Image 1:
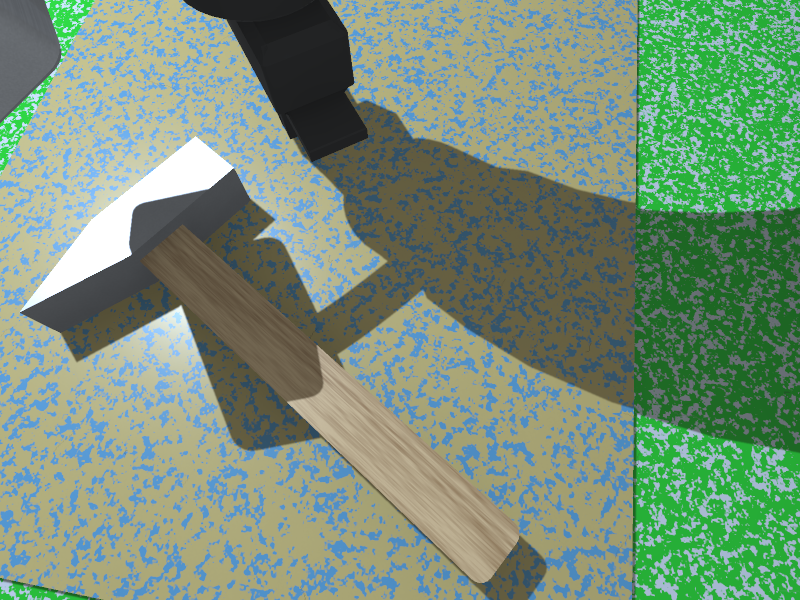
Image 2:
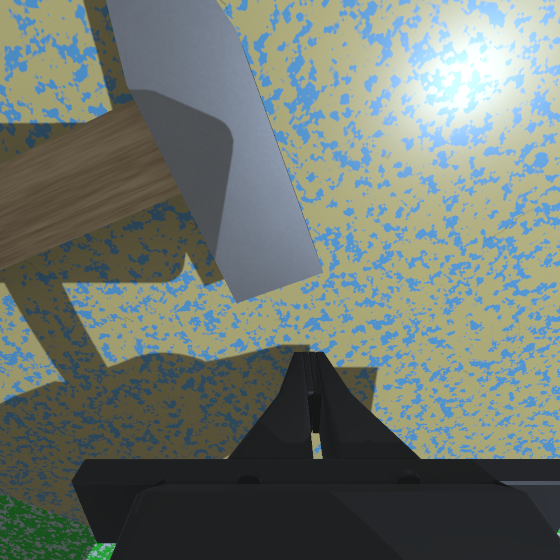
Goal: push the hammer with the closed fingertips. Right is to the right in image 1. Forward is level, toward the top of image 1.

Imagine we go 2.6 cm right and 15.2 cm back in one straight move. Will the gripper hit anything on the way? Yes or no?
Yes
